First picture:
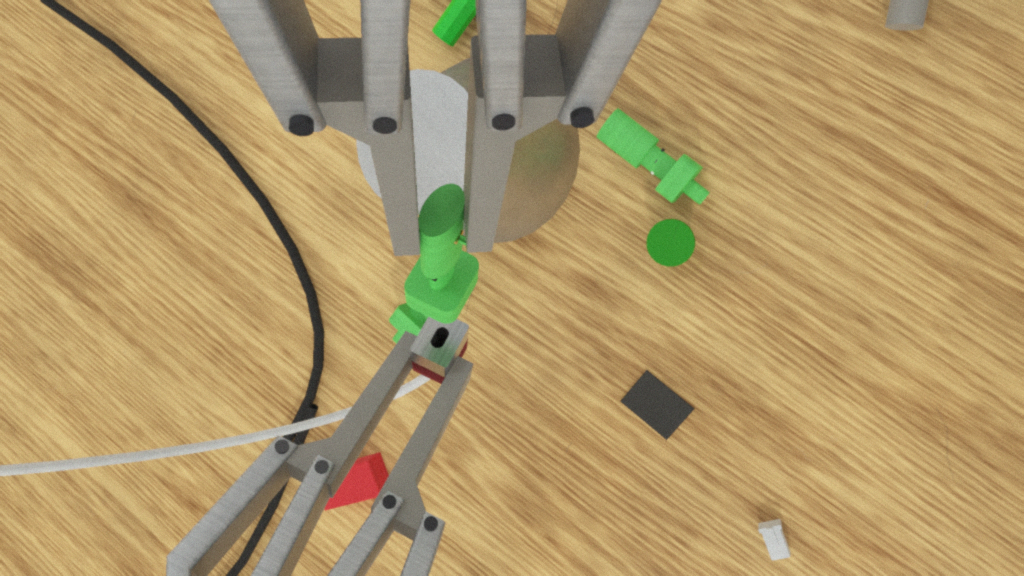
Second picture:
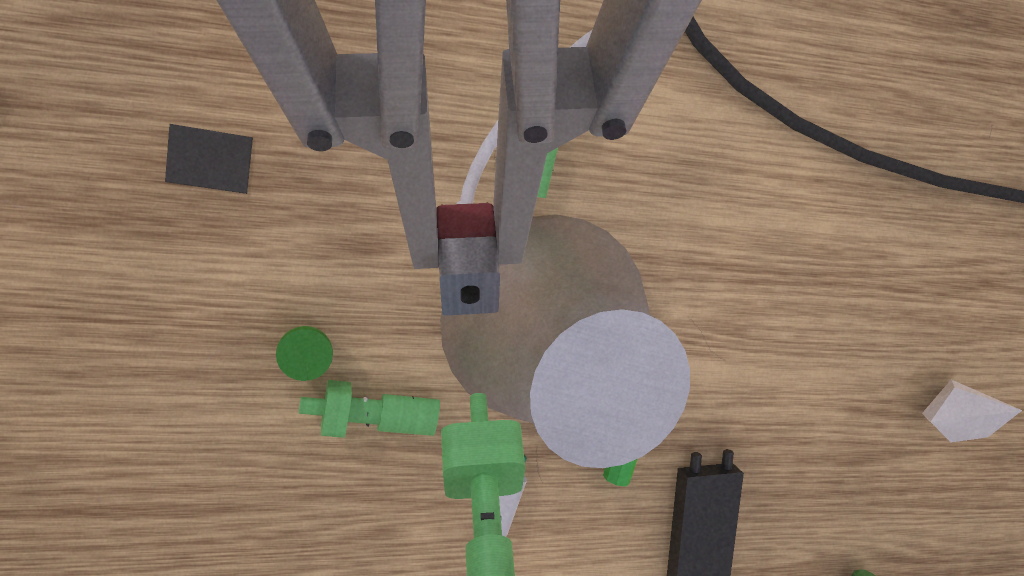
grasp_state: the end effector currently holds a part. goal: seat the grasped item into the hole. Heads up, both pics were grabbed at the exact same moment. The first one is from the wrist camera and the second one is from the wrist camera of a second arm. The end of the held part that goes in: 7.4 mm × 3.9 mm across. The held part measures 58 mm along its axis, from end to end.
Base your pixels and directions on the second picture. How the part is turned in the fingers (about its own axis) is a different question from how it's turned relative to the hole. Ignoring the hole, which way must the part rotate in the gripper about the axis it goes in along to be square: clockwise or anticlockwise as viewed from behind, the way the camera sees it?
anticlockwise
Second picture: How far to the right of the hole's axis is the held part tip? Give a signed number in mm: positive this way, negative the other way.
0.1
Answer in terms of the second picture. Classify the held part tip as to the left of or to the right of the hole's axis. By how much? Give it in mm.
0.1 mm right
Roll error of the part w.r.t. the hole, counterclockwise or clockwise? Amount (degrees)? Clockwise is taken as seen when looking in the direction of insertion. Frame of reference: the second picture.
0 deg
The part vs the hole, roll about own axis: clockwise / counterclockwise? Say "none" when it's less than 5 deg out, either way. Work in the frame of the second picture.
none
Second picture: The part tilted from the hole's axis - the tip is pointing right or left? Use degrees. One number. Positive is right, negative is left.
0
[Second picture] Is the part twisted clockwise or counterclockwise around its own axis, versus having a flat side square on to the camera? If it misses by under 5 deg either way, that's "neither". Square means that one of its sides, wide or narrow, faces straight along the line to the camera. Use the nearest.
neither
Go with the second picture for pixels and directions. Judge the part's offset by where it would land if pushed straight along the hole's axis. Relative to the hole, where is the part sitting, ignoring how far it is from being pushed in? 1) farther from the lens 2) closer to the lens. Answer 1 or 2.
1
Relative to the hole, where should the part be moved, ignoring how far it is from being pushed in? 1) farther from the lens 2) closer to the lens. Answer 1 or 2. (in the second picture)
2
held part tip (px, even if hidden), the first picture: x=442, y=301
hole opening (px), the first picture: x=439, y=337
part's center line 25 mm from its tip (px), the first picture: x=442, y=267
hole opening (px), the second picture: x=470, y=294
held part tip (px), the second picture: x=478, y=399
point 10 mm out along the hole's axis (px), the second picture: x=472, y=328
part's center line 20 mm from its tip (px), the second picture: x=484, y=481
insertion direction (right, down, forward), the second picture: [-0.09, -0.82, 0.56]
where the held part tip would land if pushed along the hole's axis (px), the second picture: x=470, y=299
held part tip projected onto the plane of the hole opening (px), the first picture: x=442, y=332
